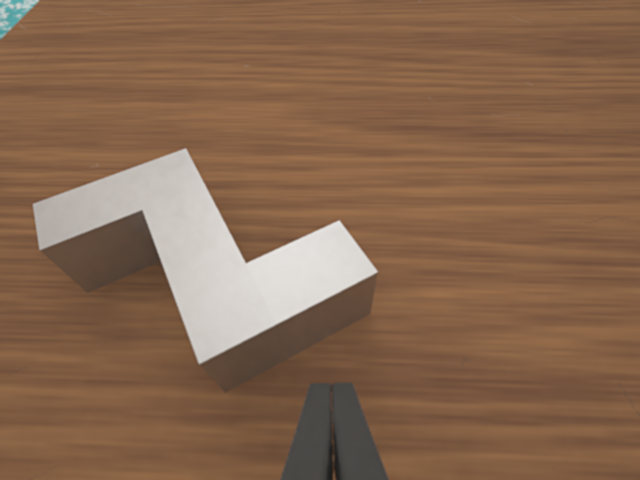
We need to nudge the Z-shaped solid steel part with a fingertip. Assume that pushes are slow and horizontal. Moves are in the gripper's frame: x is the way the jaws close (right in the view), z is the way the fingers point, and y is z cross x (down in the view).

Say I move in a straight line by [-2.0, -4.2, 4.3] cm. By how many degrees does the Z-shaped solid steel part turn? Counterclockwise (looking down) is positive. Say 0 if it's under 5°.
21

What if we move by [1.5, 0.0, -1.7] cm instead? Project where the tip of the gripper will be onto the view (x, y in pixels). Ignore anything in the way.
[387, 445]
